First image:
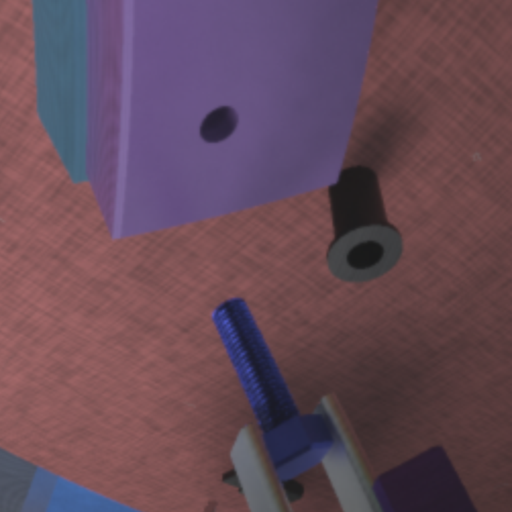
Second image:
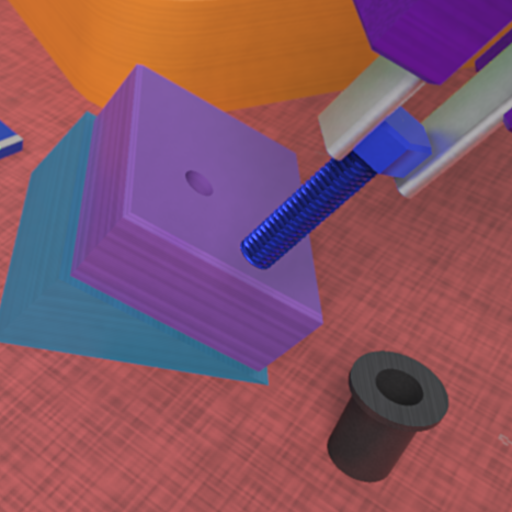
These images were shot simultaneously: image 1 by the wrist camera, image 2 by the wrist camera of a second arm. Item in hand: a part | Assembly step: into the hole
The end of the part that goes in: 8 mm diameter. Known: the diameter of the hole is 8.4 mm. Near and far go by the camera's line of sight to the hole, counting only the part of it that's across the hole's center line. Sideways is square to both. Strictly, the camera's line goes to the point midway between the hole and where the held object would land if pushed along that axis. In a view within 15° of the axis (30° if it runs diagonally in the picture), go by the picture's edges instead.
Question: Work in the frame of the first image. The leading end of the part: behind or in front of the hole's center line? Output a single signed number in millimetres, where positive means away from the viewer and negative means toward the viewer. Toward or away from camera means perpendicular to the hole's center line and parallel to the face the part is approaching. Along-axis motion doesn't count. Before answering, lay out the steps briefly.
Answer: The first image: tip at (228, 309), hole at (219, 124)
The second image: tip at (254, 255), hole at (199, 183)
Let g be the gap along the axis, d the offset away from the first image's camera, and s the offset to the right in the first image
s ≈ -17.1 mm
In the first image it looks 33.5 mm out along the axis: 0.7 g + 0.71 d + 0.07 s = 33.5
In the second image it looks -3.3 mm out along the axis: 0.87 g - 0.28 d + 0.4 s = -3.3
Solving: g = 15.0 mm, d = 34.1 mm
So: 34.1
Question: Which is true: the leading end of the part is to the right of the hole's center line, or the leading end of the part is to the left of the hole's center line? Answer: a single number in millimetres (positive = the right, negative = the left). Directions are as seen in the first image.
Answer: -17.1
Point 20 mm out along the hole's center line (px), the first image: (266, 190)
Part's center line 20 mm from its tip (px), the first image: (263, 383)
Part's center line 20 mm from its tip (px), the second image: (324, 193)
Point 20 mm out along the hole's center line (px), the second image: (251, 128)
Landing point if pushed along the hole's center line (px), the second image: (209, 295)
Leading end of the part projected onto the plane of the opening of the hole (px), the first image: (203, 260)
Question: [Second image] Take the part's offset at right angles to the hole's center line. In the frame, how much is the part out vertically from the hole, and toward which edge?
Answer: 20.0 mm, toward the bottom edge
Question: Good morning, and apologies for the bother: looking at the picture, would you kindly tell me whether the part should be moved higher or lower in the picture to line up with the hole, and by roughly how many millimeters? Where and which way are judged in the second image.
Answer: Higher, by 20.0 mm
